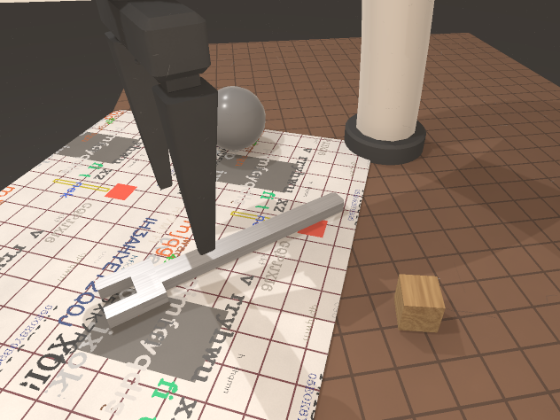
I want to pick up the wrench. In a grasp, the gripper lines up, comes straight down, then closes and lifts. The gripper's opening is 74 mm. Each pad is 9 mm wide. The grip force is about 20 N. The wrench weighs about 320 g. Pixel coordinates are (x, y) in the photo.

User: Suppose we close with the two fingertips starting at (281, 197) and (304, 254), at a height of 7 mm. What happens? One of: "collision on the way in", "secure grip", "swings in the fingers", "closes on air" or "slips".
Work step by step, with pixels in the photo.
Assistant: Way in: clear.
The fingers overlap it by 3 mm from their tips.
Width at the pads: 19 mm
Once gripped, the pads press on it about 15° from head-on.
Weight: about 320 g
Center of mass: (226, 249), 60 mm horizontally from the middle of where it's gripped
That's more twist than the pads can resist.
Answer: swings in the fingers
